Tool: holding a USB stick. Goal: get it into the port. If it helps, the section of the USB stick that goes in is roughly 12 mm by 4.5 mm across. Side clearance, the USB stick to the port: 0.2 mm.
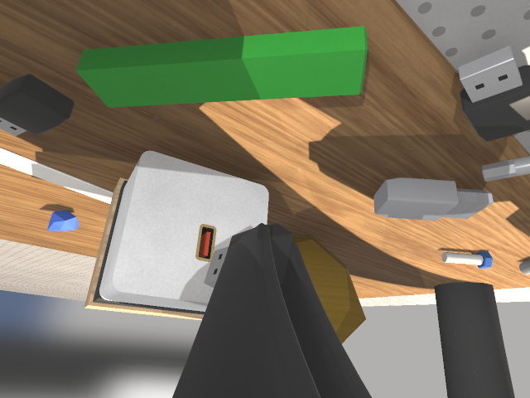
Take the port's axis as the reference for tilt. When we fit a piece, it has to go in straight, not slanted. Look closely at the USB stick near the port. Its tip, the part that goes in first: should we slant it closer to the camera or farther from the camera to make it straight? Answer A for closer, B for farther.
B

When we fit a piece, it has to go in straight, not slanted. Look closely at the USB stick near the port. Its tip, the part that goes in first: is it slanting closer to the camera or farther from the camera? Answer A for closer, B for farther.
A

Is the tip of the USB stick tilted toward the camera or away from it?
toward

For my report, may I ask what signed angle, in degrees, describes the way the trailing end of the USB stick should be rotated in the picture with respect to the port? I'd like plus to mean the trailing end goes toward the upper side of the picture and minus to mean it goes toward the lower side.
+4.5°

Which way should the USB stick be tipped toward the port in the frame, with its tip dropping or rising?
dropping

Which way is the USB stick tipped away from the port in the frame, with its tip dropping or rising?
rising

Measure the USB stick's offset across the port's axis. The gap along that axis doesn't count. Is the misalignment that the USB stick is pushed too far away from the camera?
No

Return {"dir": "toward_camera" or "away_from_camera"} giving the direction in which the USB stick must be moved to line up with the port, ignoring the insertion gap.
{"dir": "away_from_camera"}

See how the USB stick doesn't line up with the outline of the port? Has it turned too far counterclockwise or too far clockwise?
clockwise

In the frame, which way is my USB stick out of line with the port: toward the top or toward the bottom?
bottom
